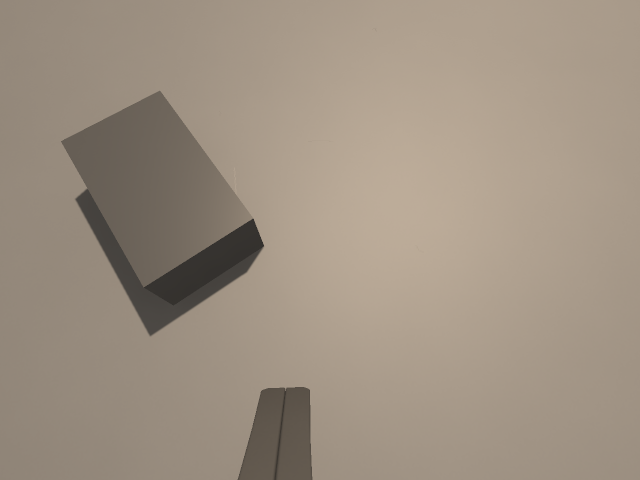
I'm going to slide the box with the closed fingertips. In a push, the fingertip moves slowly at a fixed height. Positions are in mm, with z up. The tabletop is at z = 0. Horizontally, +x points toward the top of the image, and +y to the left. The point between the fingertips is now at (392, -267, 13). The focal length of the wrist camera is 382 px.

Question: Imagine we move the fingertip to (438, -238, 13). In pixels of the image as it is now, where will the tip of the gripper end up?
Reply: (200, 239)

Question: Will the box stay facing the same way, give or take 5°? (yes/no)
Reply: yes
